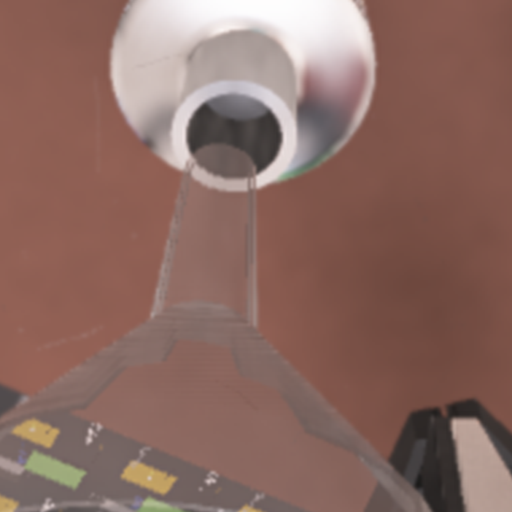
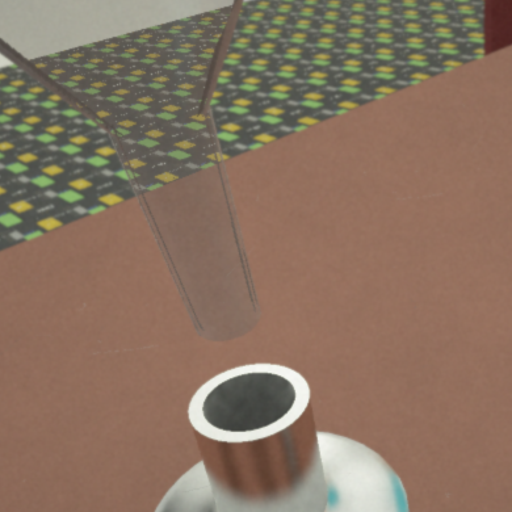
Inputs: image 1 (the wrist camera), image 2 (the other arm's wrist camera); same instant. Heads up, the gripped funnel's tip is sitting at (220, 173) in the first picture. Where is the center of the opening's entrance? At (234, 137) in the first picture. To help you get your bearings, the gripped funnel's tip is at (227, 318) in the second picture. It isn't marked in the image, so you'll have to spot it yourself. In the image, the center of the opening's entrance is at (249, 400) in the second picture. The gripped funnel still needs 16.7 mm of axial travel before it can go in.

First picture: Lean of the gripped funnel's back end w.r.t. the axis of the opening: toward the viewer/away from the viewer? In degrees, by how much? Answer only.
Away, 7°
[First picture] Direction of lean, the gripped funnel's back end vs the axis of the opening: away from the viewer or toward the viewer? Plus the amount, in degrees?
Away, 7°
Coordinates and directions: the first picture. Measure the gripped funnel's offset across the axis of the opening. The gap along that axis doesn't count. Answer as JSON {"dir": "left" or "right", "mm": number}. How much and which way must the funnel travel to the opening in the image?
{"dir": "right", "mm": 1.5}
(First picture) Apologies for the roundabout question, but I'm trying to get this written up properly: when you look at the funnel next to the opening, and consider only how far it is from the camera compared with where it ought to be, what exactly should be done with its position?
Move it farther from the camera
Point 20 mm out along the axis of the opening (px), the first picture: (227, 192)
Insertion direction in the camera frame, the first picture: [0.03, -0.67, 0.74]
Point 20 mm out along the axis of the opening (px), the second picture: (226, 308)
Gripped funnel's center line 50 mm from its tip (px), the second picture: (124, 17)
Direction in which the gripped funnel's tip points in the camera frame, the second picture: [0.12, 0.71, 0.69]
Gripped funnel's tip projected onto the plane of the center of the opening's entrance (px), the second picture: (246, 394)
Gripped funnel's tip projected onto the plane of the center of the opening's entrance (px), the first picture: (226, 129)
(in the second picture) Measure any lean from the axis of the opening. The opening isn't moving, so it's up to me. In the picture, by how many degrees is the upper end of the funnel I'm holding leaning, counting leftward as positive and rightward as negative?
4°
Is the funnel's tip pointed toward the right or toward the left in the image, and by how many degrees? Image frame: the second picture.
Toward the right, 4°
